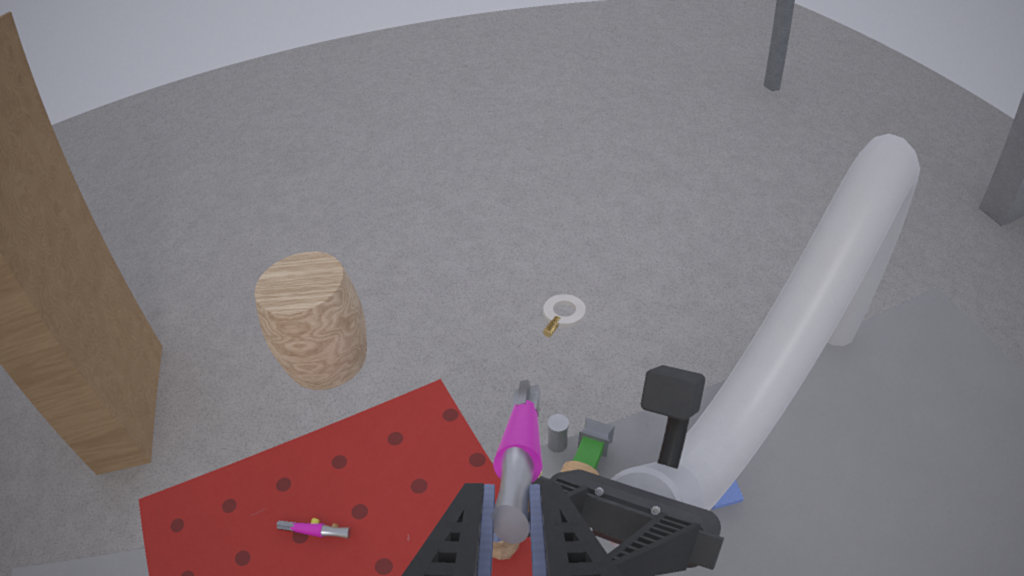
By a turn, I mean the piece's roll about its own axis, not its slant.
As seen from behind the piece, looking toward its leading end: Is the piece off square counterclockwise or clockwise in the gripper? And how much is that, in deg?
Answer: 16° counterclockwise
